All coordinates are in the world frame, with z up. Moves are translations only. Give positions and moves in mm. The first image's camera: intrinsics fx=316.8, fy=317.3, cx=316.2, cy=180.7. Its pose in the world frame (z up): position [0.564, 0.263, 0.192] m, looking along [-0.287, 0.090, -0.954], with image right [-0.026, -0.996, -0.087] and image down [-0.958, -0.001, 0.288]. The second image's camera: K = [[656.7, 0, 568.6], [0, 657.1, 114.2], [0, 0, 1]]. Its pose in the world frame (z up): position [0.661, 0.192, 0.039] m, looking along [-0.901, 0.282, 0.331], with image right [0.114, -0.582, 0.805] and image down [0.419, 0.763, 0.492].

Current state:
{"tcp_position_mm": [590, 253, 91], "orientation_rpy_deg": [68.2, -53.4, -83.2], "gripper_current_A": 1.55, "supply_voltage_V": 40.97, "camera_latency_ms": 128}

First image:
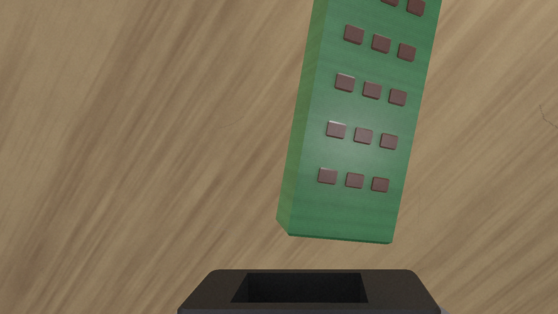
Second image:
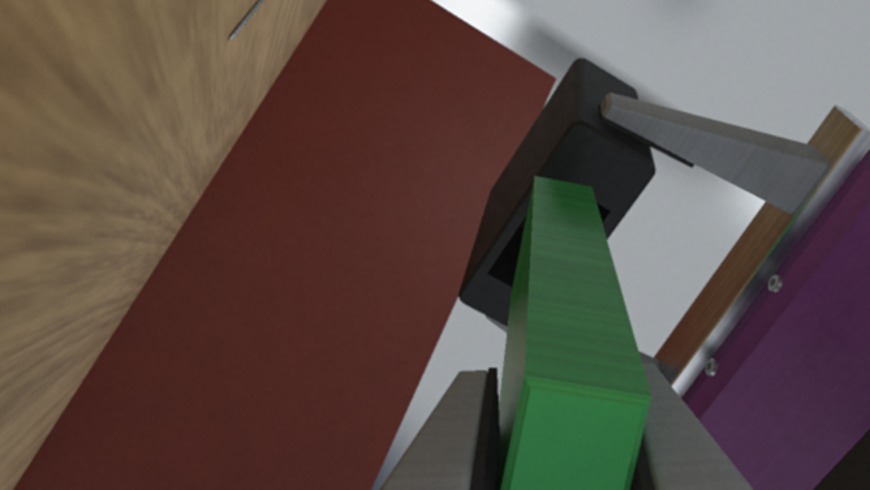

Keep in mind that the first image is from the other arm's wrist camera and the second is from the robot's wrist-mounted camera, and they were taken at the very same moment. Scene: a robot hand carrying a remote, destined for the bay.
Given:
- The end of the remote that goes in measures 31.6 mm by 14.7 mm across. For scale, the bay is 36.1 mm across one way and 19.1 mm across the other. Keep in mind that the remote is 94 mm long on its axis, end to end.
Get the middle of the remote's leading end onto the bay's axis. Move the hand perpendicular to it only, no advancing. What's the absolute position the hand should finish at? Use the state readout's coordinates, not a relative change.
[591, 262, 95]
